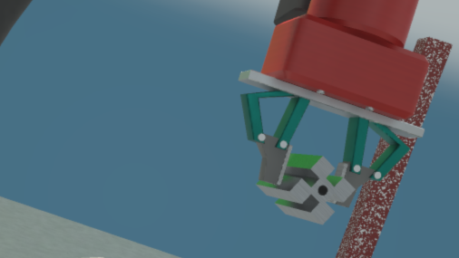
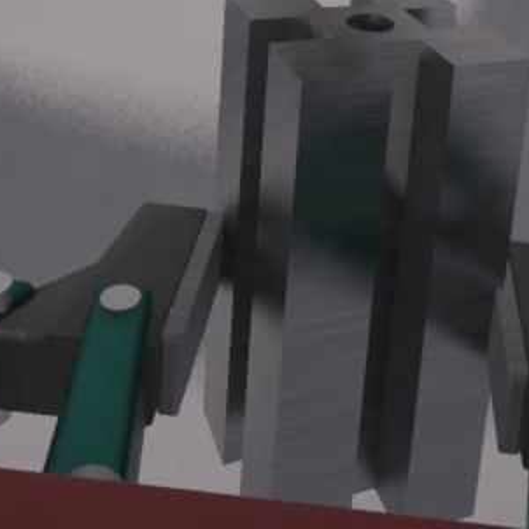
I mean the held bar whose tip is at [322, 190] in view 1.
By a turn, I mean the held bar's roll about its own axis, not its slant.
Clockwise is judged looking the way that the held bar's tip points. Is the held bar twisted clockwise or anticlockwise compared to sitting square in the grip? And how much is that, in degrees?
27° anticlockwise

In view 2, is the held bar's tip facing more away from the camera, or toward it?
away

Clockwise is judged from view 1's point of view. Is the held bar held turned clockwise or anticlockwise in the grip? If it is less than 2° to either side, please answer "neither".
clockwise

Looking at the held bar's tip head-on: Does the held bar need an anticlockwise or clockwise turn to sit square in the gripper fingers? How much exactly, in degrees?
27° anticlockwise
